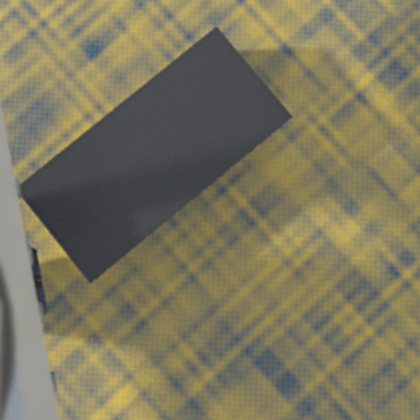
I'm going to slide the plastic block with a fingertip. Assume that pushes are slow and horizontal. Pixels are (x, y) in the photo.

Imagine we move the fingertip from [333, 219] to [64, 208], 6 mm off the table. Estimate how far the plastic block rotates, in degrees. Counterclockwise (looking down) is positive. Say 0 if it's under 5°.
-29
